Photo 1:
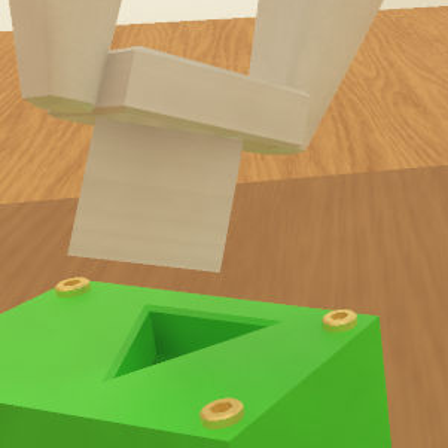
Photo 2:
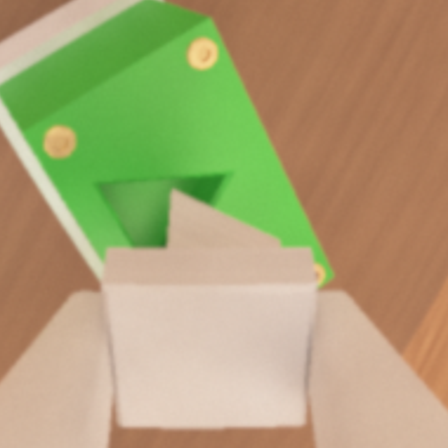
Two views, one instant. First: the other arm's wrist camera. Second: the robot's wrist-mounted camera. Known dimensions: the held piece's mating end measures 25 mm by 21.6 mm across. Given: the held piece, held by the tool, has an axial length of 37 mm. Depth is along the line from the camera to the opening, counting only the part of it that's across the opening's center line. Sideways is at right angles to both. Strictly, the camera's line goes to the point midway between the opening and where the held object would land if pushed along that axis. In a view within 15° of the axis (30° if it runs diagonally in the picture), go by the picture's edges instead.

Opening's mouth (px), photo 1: (179, 333)
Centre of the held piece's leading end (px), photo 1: (150, 263)
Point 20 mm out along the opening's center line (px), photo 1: (164, 238)
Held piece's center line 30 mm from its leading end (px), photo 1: (180, 107)
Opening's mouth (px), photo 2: (165, 218)
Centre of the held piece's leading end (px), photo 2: (209, 240)
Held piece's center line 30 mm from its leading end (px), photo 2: (210, 340)
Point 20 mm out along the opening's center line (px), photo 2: (201, 254)
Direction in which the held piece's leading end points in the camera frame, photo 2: [-0.06, -0.37, 0.93]
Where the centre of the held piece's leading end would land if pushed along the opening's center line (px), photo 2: (179, 212)
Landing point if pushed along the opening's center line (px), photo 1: (163, 340)

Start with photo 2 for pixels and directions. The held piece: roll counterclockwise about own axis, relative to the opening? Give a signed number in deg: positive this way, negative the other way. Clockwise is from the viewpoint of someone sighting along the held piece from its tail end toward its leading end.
-24

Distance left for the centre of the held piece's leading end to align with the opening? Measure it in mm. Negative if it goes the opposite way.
3.1

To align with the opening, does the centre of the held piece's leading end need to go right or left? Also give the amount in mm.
Left, 3.1 mm

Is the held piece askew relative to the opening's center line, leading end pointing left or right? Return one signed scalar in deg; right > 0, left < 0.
25

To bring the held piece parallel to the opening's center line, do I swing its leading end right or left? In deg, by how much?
Left, 25°

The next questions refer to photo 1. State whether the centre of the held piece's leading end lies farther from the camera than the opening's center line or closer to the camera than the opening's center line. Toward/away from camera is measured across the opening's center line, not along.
Closer
